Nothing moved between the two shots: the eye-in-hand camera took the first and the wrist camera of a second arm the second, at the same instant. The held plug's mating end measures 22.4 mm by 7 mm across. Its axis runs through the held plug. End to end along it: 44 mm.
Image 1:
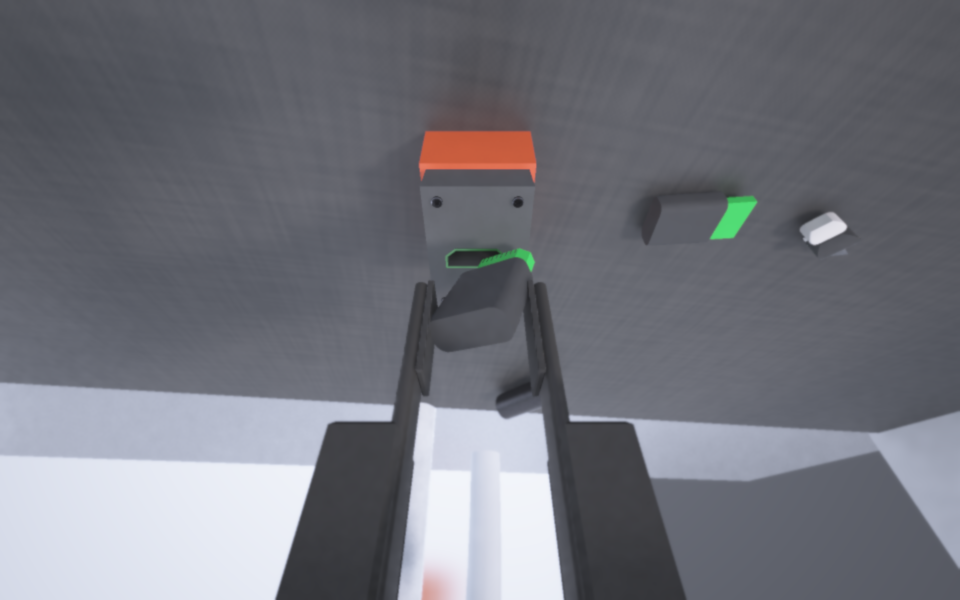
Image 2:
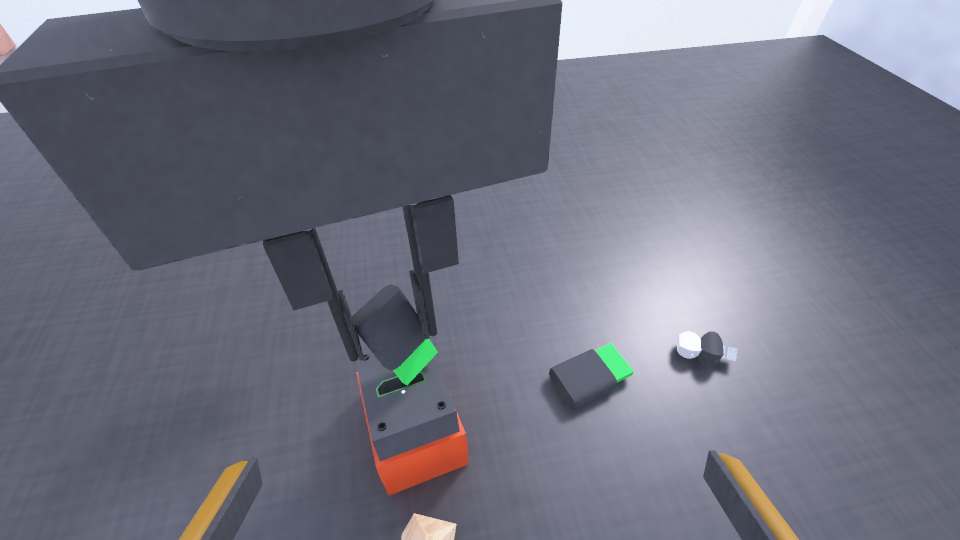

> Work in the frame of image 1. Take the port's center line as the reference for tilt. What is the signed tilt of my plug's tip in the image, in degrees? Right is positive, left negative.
16°
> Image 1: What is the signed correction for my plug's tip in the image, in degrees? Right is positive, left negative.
-16°
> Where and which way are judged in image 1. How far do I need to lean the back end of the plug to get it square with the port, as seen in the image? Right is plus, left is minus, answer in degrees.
16°
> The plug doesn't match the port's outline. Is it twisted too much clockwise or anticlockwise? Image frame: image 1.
anticlockwise
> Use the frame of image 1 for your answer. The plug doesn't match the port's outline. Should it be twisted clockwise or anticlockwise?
clockwise
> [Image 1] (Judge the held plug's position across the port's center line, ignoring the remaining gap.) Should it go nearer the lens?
No
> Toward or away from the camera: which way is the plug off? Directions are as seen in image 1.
Toward the camera
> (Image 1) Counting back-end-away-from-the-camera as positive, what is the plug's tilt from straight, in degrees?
-8 degrees
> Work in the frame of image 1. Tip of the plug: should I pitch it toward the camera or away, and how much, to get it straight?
Toward, 8°
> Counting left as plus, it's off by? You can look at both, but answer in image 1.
-10.8 mm
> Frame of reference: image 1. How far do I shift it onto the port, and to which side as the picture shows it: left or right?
10.8 mm to the left
